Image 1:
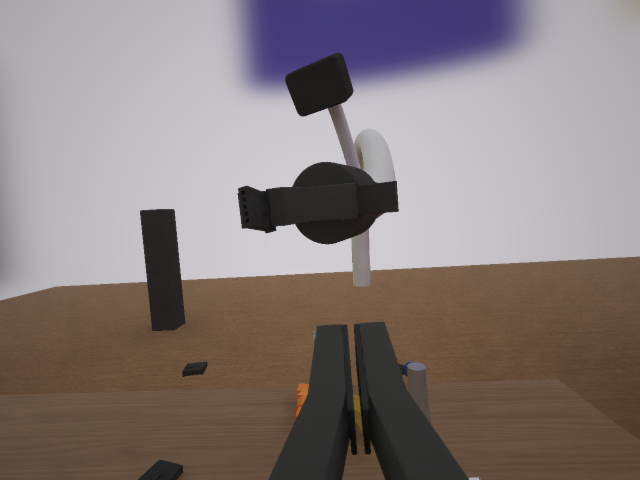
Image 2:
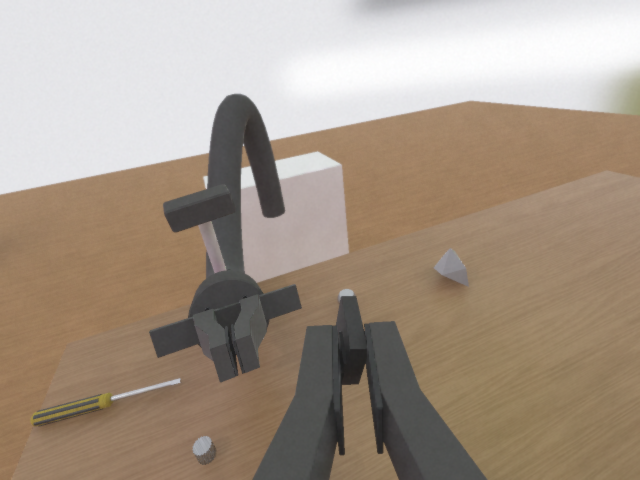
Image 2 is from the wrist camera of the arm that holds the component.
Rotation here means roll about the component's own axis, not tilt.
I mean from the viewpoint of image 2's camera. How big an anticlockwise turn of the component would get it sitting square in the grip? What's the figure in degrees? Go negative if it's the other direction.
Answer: 10
